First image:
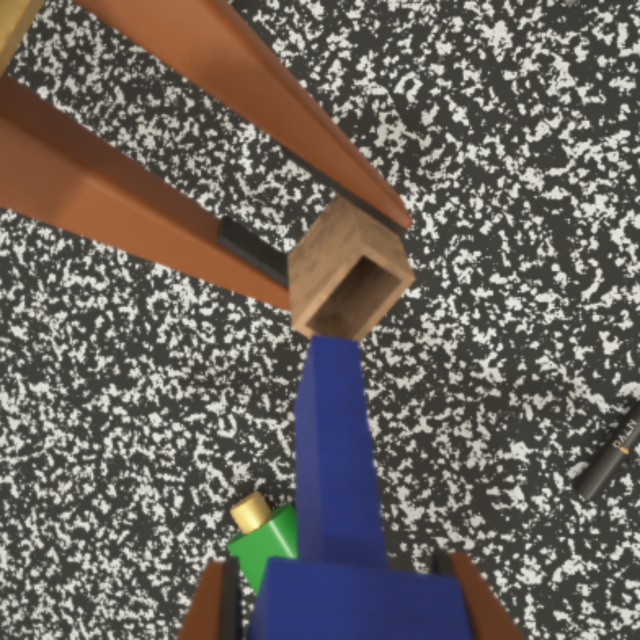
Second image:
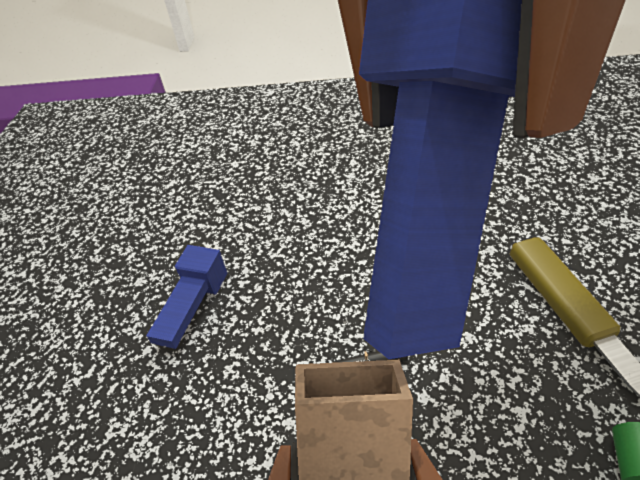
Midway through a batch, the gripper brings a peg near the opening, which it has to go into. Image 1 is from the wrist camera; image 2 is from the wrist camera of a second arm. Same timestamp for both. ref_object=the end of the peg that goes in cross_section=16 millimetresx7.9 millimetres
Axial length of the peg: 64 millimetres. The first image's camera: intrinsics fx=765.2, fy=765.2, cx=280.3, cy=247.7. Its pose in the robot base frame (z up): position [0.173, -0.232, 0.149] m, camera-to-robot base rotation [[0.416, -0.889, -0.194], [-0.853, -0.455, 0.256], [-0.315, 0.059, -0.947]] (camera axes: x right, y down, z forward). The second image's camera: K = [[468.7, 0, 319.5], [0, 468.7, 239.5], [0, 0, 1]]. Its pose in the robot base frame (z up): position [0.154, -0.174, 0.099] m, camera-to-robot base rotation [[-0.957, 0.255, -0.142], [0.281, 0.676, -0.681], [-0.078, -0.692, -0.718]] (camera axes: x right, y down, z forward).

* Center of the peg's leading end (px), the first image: (325, 373)
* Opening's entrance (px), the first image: (352, 303)
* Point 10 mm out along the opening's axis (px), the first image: (359, 331)
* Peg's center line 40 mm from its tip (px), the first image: (339, 584)
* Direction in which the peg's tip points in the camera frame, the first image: [0.00, -0.54, 0.84]
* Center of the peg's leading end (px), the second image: (411, 342)
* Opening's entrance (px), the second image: (350, 380)
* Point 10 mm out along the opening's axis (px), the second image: (350, 331)
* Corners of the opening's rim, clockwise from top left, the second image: (304, 368), (392, 364), (401, 393), (304, 398)
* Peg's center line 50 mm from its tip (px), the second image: (461, 50)
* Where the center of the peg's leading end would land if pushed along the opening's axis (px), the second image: (410, 371)
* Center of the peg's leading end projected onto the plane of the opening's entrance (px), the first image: (322, 354)
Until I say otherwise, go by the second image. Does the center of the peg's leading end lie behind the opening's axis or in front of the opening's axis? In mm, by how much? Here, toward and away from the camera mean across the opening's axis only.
Behind, 4 mm
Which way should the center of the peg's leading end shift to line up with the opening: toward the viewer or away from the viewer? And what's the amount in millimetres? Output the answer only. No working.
Toward, 4 mm
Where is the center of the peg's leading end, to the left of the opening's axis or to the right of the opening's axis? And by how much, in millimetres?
Right, 11 mm
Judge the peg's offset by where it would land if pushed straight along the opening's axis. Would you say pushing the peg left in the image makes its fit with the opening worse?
No
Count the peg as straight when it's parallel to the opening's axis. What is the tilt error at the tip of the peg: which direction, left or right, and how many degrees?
Left, 7°
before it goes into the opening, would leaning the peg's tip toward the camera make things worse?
yes
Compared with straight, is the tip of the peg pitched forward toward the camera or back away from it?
The tip is pitched forward toward the camera.
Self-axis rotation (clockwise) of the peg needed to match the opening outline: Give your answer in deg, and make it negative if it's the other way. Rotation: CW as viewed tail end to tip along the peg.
26
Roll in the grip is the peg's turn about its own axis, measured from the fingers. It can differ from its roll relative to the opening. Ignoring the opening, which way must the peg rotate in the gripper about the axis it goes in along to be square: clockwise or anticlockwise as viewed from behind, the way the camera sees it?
anticlockwise
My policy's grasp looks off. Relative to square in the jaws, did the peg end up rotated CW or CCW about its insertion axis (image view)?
CW
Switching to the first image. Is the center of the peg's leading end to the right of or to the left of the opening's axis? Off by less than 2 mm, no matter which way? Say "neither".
Left
